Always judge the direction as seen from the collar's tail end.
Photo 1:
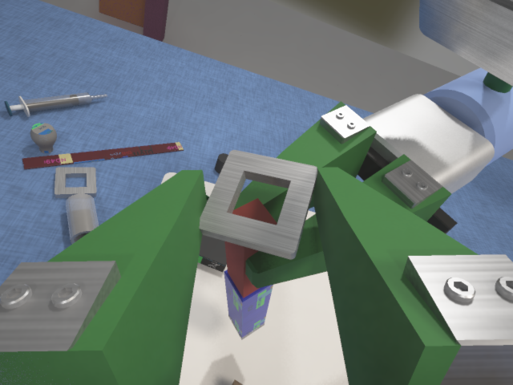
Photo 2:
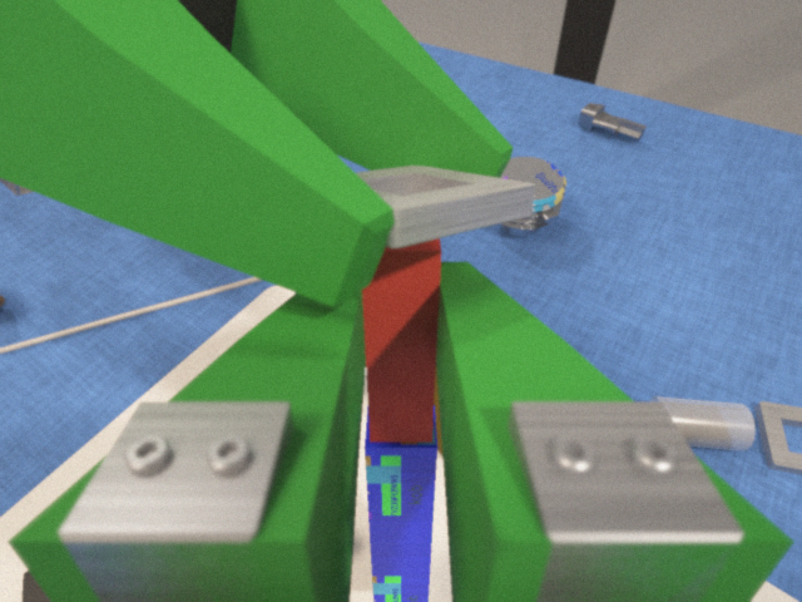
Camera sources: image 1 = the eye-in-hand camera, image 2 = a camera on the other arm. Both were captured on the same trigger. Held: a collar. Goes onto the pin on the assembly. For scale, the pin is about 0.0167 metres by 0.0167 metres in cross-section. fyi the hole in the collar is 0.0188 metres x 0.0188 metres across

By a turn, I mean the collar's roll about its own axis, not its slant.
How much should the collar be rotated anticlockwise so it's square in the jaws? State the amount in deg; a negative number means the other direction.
19
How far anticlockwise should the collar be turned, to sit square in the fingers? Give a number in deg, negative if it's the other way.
19
